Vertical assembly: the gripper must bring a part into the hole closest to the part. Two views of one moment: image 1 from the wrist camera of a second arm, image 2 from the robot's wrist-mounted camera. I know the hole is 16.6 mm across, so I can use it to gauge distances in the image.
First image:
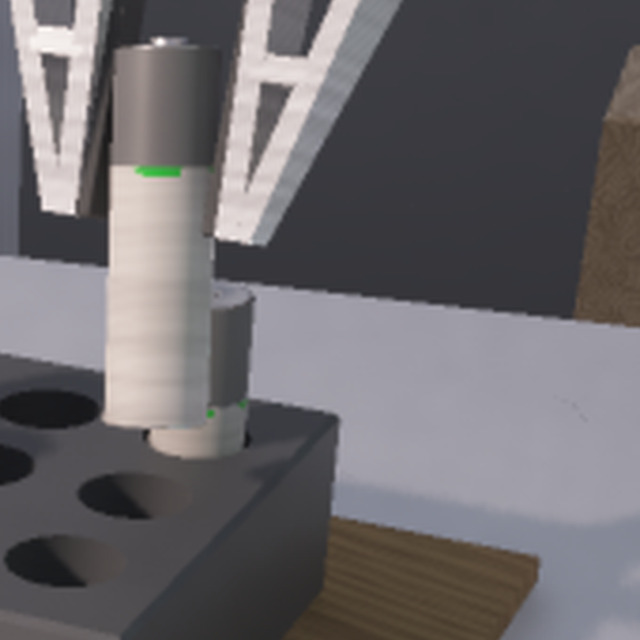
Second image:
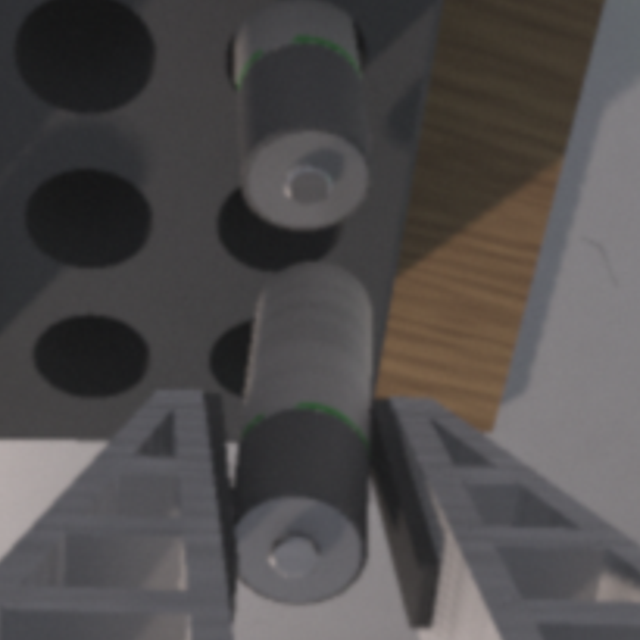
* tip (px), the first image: [155, 424]
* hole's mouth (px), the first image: [134, 495]
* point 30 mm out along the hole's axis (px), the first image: [145, 293]
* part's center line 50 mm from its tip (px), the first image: [168, 47]
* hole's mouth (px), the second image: [280, 224]
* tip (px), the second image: [314, 312]
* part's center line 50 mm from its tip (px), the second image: [295, 550]
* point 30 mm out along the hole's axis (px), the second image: [293, 390]
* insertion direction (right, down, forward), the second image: [-0.01, -0.75, 0.67]
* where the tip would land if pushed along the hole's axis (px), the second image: [308, 245]
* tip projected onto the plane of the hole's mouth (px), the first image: [150, 509]
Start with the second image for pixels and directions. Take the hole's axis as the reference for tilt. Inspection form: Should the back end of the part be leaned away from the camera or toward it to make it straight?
The back end should be leaned 15° away from the camera.
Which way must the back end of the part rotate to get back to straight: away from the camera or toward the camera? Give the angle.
Away from the camera, 15°
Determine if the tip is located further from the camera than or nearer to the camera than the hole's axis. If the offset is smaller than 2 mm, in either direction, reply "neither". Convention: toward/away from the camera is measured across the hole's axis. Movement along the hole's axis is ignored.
further
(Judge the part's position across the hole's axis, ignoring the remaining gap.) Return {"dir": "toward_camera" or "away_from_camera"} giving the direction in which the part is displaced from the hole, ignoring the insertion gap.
{"dir": "away_from_camera"}
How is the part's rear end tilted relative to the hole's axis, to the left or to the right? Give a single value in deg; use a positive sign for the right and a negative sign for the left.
-5
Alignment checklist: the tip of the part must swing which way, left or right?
left
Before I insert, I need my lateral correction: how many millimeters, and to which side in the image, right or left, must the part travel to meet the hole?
3.3 mm, left
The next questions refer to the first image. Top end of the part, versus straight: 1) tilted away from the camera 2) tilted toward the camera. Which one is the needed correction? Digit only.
2
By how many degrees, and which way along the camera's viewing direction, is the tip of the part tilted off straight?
16° toward the camera
